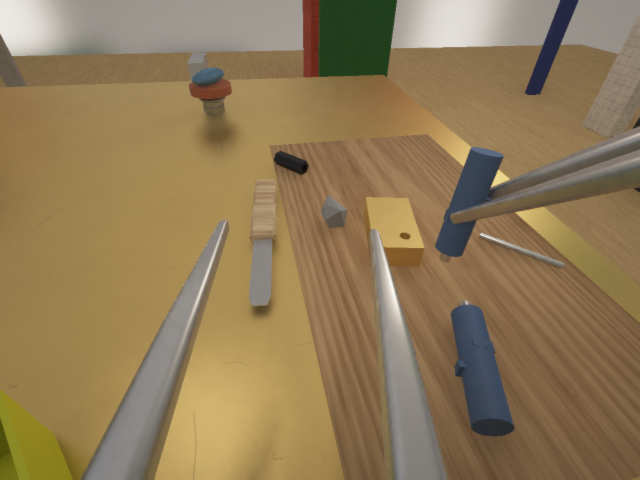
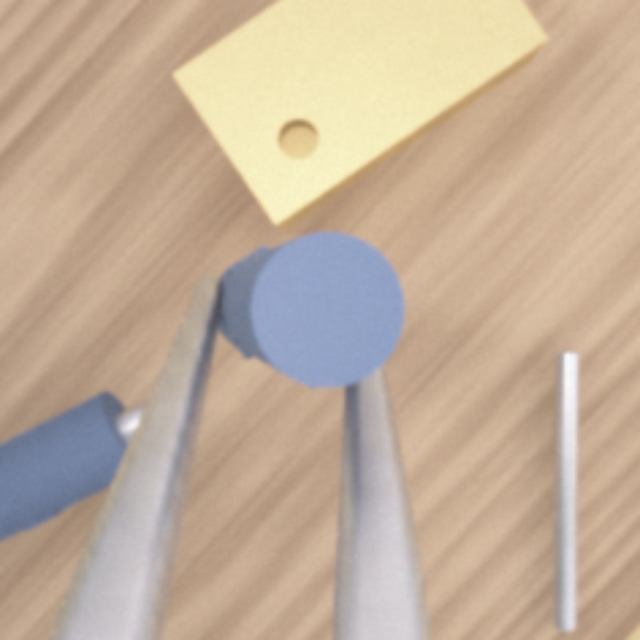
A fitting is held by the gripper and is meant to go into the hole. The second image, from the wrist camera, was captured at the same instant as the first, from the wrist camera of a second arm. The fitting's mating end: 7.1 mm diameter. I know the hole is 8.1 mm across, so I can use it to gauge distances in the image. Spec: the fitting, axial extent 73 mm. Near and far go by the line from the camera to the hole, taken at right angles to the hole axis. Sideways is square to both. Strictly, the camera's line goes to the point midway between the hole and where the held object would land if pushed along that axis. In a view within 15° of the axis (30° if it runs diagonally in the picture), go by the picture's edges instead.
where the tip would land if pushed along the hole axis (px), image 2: [255, 304]
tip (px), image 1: [444, 259]
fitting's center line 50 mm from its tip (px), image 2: [296, 307]
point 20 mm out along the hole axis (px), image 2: [292, 118]

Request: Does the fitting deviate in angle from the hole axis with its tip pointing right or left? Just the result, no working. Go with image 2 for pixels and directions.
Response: left

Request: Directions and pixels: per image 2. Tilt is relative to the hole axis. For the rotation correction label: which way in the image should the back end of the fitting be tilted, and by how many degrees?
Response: Left, 12°

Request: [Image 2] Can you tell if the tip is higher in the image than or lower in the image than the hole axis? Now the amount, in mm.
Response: lower, 32.4 mm
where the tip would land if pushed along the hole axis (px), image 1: [444, 260]
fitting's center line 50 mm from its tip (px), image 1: [471, 190]
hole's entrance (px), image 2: [298, 139]
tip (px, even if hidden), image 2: [255, 304]
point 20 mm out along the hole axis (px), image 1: [410, 213]
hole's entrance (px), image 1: [405, 235]

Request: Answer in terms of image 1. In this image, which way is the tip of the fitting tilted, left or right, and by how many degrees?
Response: Left, 3 degrees

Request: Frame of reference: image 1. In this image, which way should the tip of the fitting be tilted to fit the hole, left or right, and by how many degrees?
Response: Right, 3 degrees
